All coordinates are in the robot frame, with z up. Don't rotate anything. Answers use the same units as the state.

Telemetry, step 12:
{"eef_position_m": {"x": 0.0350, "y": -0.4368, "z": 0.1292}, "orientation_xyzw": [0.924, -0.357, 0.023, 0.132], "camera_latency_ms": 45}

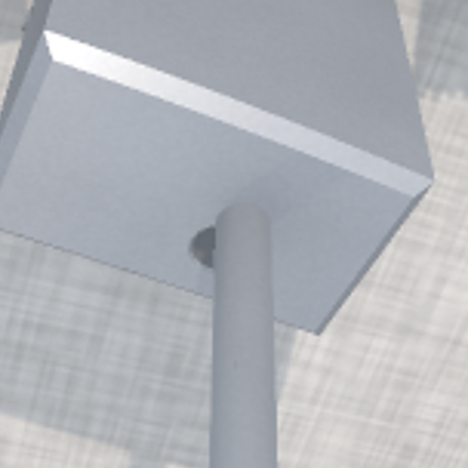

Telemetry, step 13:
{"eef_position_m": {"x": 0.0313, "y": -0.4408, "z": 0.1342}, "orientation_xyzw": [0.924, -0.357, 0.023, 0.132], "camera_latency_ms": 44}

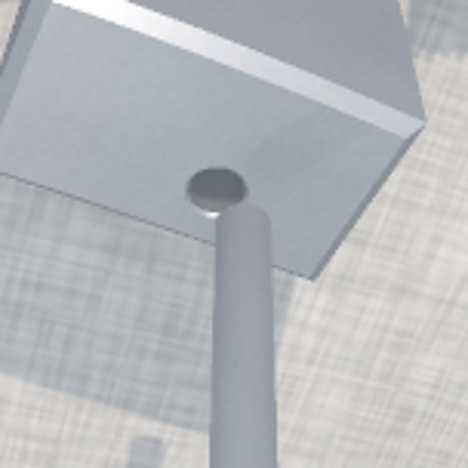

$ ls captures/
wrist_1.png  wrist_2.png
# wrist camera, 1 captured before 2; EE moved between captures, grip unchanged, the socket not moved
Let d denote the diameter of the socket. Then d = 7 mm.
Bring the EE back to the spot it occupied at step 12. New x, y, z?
{"x": 0.0350, "y": -0.4368, "z": 0.1292}
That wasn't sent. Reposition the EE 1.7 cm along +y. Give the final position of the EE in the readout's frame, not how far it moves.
{"x": 0.0313, "y": -0.4238, "z": 0.1342}
